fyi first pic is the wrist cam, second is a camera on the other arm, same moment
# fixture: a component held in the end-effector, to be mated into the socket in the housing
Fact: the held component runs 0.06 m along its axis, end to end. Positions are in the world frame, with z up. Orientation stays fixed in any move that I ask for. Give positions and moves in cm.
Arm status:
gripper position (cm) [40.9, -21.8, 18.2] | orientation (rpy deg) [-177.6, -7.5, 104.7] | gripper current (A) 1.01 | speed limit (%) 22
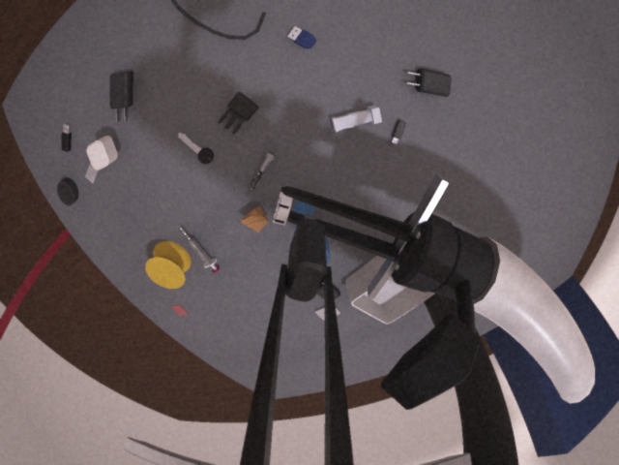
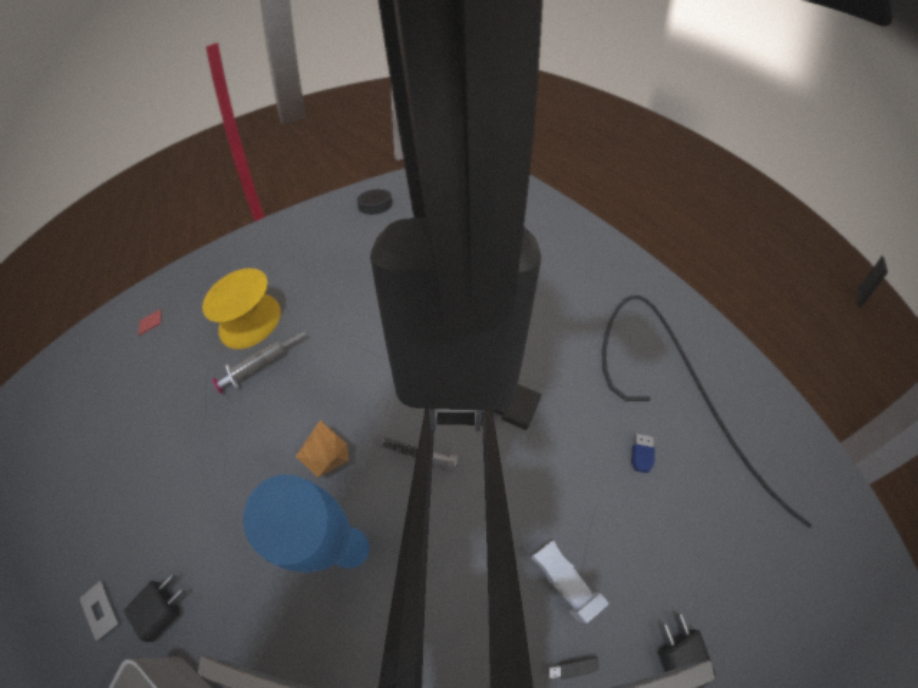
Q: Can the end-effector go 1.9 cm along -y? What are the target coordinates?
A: [40.9, -23.7, 18.2]
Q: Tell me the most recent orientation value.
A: [-177.6, -7.5, 104.7]
